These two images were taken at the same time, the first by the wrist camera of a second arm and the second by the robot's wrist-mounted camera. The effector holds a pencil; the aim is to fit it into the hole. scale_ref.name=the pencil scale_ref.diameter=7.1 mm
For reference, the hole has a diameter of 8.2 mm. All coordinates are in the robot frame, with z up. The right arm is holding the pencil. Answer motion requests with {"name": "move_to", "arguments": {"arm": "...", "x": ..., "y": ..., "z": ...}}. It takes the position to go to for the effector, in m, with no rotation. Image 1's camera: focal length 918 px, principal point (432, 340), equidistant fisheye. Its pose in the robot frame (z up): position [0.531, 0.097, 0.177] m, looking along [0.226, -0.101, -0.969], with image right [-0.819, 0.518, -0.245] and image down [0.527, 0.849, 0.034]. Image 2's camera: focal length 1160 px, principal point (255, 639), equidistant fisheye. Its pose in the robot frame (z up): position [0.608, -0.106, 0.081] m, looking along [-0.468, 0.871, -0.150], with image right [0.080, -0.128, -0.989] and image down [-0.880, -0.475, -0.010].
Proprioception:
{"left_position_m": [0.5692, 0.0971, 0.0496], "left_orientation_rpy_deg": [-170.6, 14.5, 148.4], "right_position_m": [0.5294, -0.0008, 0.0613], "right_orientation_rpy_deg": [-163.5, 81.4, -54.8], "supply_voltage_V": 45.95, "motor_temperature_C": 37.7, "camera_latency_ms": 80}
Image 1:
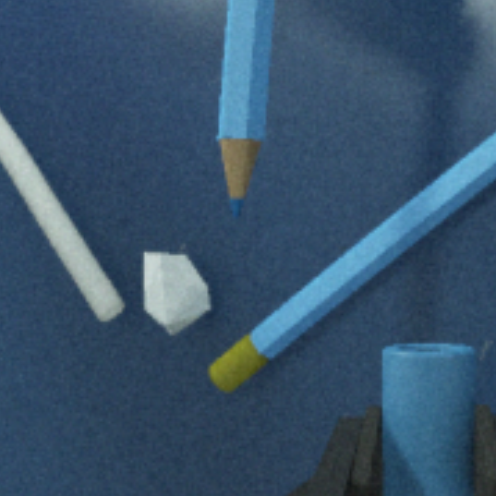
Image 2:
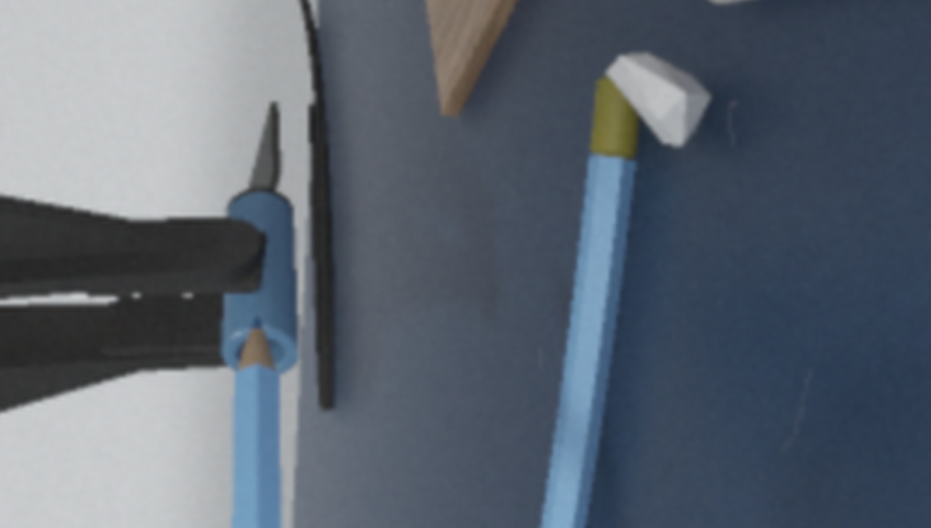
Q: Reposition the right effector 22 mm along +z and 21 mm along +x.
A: {"name": "move_to", "arguments": {"arm": "right", "x": 0.5504, "y": -0.0008, "z": 0.0833}}

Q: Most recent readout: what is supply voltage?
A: 45.95 V
